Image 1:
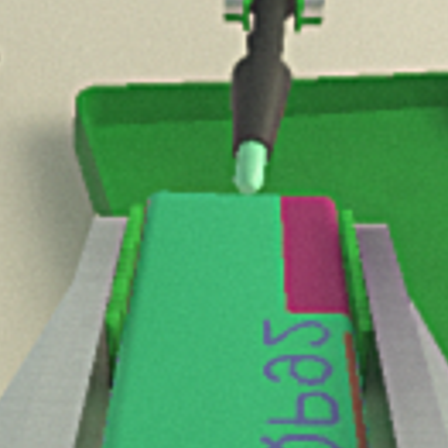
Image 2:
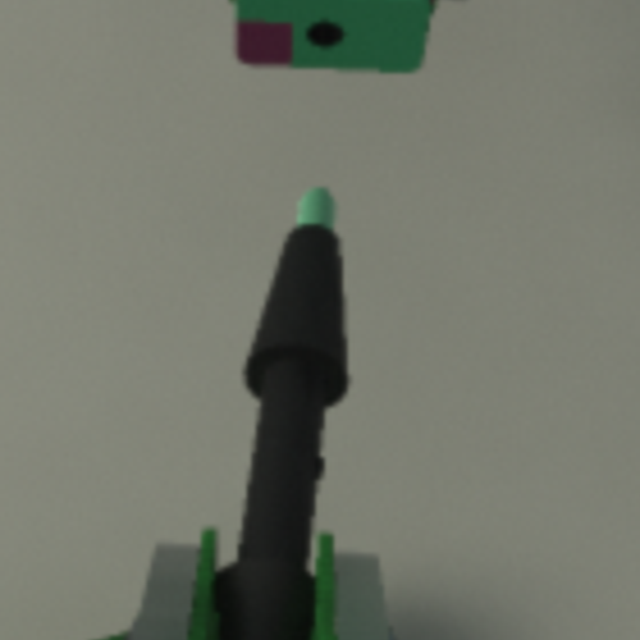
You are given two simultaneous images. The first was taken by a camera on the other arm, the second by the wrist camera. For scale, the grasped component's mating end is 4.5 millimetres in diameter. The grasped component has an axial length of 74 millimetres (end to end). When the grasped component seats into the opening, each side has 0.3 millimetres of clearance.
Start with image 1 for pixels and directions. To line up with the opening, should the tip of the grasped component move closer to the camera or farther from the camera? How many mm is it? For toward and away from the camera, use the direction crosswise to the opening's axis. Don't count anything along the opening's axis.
closer, 4.7 mm

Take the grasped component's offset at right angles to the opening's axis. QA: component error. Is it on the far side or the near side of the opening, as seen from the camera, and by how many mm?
Far side, 4.7 mm

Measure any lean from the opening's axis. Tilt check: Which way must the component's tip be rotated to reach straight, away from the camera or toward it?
The tip must be rotated 13° toward the camera.

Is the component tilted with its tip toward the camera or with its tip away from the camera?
It's tilted 13° with its tip away from the camera.

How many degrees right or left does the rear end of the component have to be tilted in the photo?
4° left.
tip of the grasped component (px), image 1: (247, 189)
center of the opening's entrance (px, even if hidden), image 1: (247, 241)
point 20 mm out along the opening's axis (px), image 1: (247, 170)
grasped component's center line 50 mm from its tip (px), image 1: (269, 18)
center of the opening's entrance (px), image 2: (325, 34)
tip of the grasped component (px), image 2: (319, 194)
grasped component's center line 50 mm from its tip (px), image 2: (276, 537)
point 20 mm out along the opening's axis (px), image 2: (322, 156)
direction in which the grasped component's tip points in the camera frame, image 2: [0.08, -0.65, 0.76]
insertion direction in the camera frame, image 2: [0.02, -0.81, 0.59]
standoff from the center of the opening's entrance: 22.3 mm
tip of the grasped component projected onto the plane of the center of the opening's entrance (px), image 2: (323, 58)
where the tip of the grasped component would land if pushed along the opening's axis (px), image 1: (246, 269)
